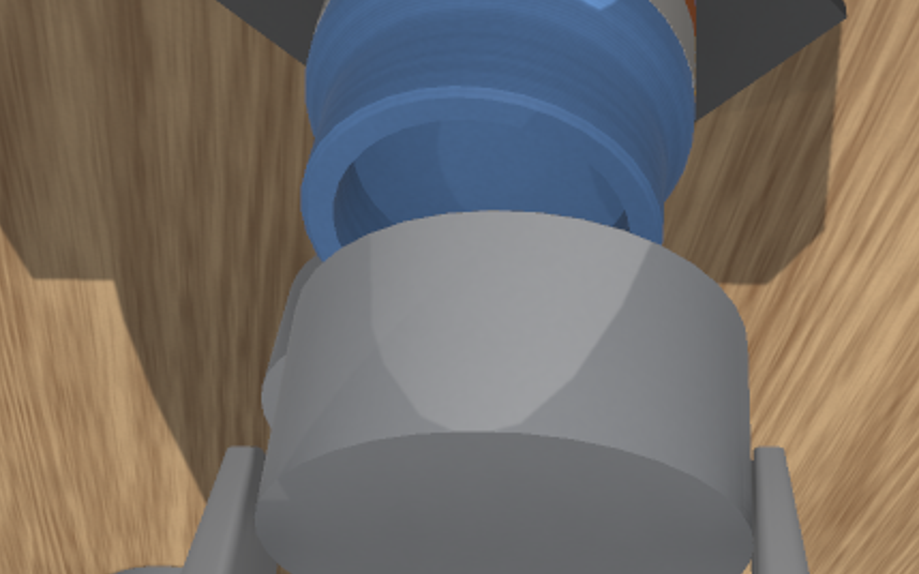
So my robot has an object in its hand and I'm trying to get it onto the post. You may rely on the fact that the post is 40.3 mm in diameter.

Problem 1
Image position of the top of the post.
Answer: (483, 235)
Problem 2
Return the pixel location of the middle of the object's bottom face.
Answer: (525, 348)
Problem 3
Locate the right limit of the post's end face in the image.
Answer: (652, 261)
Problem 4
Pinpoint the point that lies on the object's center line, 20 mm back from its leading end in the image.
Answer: (510, 530)
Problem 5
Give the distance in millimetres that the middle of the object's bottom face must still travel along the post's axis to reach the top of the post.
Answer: 18 mm
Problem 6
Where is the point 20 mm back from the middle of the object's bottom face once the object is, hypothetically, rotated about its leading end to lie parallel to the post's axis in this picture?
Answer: (504, 516)
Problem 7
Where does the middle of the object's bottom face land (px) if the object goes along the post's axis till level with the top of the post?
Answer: (540, 221)
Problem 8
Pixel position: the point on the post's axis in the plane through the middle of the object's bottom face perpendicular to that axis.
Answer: (463, 362)
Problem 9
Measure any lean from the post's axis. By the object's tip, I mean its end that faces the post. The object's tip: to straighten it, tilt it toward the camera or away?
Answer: Away, by 8°.
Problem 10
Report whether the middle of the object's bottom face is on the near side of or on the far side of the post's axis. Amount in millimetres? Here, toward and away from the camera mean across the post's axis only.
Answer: near side, 4 mm
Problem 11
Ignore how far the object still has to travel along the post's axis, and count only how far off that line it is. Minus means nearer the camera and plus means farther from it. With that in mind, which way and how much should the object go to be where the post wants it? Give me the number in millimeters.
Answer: +4 mm
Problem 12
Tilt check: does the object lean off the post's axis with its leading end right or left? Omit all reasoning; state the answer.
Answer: left
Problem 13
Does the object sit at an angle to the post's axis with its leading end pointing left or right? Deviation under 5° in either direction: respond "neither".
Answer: neither
